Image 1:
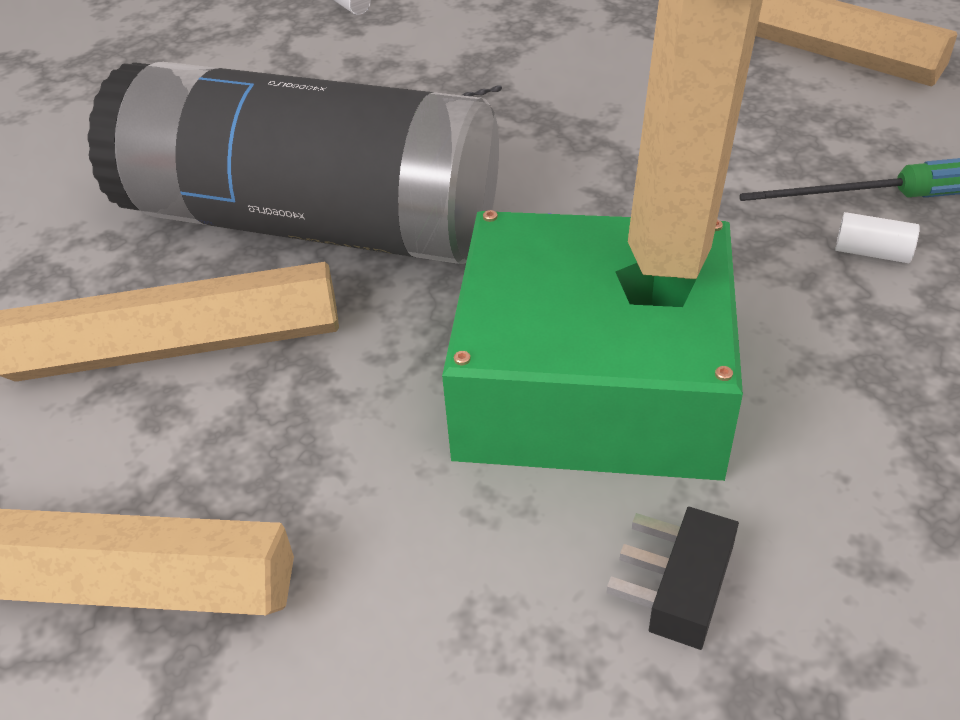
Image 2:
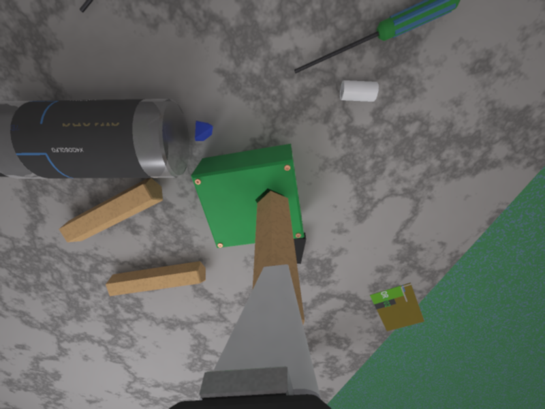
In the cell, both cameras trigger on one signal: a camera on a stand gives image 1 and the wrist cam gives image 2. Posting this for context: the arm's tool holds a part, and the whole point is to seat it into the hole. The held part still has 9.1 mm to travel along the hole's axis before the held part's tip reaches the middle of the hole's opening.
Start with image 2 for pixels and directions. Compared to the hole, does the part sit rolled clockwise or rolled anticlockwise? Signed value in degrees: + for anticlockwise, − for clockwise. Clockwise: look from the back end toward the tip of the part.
0
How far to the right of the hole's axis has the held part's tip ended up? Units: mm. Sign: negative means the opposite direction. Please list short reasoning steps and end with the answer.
Tip at (273, 204), hole at (270, 201)
Gap along the axis ≈ 9.1 mm
Pushed straight in, it lands at (273, 199)
Its miss has a component of 2.9 px to the right
Scale that way ≈ 1.11 px/mm
Offset = 2.9 / 1.11 = 2.6 mm
=> 2.6
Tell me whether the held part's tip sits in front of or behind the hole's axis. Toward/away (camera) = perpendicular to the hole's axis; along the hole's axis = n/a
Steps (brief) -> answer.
Image 2: tip at (273, 204), hole at (270, 201)
Image 1: tip at (668, 256), hole at (656, 282)
Let g be the gap along the axis, d the offset away from image 2's camera, and s the offset to the right in image 2
s ≈ 2.6 mm
In image 2 it looks 1.9 mm out along the axis: 0.51 g + 0.86 d - 0.01 s = 1.9
In image 1 it looks 8.6 mm out along the axis: 0.76 g - 0.64 d - 0.1 s = 8.6
Solving: g = 9.0 mm, d = -3.1 mm
=> in front
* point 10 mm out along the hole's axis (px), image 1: (658, 258)
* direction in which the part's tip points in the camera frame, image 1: [0.01, 0.70, 0.72]
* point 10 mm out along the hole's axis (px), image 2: (270, 207)
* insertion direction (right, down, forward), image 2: [0.02, -0.51, 0.86]
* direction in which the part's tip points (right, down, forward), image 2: [-0.02, -0.51, 0.86]
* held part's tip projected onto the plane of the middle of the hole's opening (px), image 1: (666, 277)
